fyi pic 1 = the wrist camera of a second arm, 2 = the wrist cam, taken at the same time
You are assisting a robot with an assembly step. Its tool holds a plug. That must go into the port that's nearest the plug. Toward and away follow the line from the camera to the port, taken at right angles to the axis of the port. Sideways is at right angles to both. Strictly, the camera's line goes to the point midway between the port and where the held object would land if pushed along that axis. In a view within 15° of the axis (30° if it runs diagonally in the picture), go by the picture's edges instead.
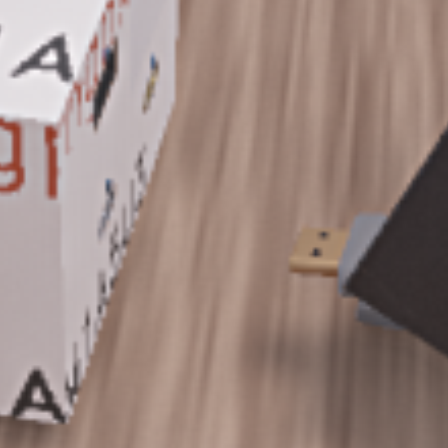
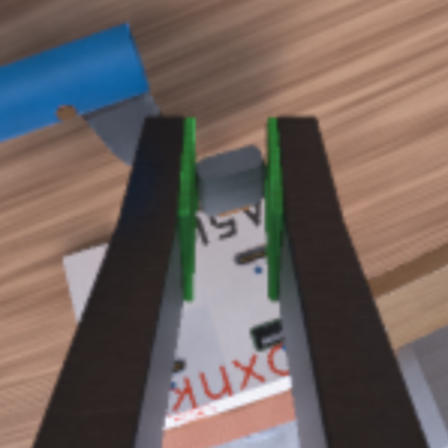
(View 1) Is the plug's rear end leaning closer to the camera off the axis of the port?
Yes

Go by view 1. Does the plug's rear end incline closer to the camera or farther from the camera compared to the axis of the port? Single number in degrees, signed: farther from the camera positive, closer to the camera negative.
-10

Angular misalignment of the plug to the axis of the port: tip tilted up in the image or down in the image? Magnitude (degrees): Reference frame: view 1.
Down, 3°

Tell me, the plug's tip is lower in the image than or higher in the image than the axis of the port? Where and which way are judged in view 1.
Lower

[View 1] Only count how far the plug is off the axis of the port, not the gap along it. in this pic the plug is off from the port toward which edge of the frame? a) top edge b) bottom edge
b

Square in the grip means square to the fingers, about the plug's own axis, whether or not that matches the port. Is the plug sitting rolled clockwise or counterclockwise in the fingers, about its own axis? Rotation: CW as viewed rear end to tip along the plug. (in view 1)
Counterclockwise

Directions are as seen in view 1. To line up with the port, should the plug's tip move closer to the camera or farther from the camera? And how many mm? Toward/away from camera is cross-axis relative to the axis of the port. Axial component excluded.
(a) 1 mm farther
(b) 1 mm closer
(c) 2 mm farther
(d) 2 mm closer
d
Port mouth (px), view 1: [106, 211]
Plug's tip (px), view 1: [296, 249]
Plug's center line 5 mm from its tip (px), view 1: [333, 252]
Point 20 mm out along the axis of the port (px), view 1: [257, 232]
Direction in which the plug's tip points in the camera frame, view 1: [-0.96, -0.07, 0.28]
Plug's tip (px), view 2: [233, 208]
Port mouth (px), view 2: [252, 255]
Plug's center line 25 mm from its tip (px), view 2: [230, 171]
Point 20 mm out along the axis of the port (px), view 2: [240, 225]
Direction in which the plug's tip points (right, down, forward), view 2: [0.02, 0.47, 0.88]
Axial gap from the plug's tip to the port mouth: 25 mm
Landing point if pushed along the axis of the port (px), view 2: [249, 247]
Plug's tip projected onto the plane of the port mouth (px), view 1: [107, 223]
